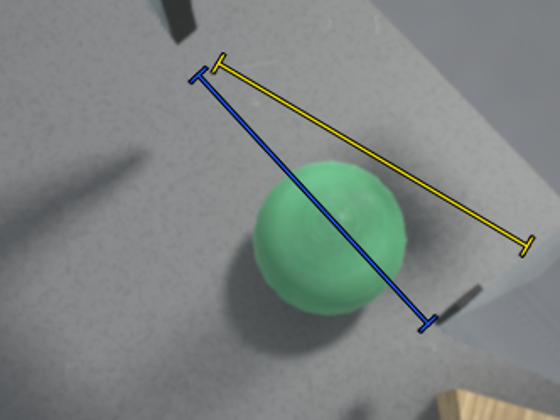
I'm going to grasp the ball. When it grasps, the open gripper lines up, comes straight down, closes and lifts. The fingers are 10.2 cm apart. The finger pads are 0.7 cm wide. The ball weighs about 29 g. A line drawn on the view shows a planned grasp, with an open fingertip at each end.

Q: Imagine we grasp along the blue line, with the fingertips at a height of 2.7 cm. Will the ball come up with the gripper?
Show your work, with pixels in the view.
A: Open fingertips: [198, 75] and [428, 323]
Way in: clear.
The fingers overlap it by 1.9 cm from their tips.
Width at the pads: 4.3 cm
Once gripped, the pads press on it about 10° from head-on.
Weight: about 29 g
Center of mass: [329, 239], 0.4 cm horizontally from the middle of where it's gripped
The pads can hold that.
Answer: Yes
